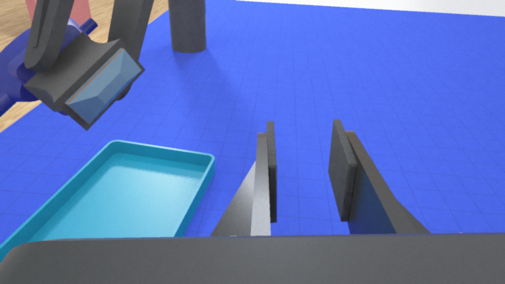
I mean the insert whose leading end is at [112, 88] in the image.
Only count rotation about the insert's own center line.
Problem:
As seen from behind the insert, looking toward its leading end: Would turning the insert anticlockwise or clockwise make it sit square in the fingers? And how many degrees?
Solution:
23.2° clockwise
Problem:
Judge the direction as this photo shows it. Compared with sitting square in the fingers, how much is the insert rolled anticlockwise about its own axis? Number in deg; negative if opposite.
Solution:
-23.2
